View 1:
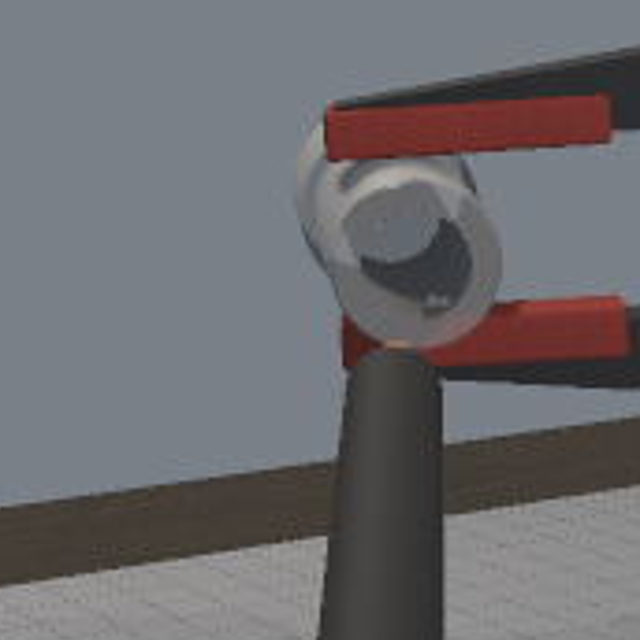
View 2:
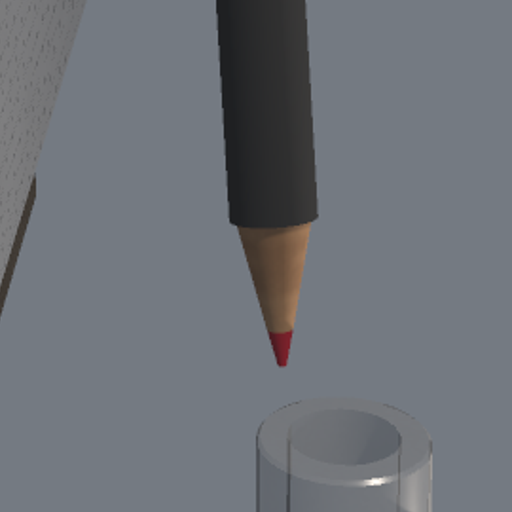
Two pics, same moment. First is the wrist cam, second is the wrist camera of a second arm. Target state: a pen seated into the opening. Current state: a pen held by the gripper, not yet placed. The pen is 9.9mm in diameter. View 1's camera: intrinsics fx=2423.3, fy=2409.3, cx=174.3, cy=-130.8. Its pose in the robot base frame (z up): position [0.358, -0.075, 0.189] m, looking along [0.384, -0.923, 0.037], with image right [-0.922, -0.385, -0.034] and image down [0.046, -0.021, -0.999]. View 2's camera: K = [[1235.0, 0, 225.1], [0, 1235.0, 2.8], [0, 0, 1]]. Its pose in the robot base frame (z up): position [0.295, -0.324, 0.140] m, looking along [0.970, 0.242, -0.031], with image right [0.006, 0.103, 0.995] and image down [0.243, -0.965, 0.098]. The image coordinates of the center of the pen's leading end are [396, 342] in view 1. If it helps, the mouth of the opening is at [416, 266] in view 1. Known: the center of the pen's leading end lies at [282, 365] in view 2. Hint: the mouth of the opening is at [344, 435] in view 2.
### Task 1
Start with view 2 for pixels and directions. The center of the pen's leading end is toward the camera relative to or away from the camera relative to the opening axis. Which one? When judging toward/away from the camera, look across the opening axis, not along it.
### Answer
Away

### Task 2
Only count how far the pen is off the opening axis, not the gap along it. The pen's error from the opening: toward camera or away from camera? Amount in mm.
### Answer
Away from camera, 2.8 mm.

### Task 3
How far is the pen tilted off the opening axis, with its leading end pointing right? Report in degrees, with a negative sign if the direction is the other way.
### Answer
4

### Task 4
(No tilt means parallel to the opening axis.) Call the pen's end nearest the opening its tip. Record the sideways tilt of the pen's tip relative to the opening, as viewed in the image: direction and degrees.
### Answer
Right, 4°

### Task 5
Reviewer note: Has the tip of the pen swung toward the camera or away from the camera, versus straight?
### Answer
The tip has swung 6° toward the camera.

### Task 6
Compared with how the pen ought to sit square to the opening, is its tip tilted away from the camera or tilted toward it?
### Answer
Toward it
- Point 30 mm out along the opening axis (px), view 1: [448, 331]
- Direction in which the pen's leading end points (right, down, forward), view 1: [0.11, -0.12, 0.99]
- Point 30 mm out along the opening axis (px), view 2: [348, 171]
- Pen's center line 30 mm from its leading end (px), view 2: [266, 98]
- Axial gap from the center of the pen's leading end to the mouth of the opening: 6.6 mm
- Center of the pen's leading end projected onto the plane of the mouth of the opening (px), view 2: [281, 421]
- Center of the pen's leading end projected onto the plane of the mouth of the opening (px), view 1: [390, 327]

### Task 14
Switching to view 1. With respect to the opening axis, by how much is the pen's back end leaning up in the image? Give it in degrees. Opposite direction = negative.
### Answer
-4

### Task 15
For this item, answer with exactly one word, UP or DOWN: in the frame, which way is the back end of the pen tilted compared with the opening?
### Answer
DOWN

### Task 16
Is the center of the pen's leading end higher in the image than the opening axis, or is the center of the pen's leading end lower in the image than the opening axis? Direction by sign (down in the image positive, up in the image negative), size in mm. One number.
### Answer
6.9

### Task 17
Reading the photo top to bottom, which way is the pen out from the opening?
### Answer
Toward the bottom
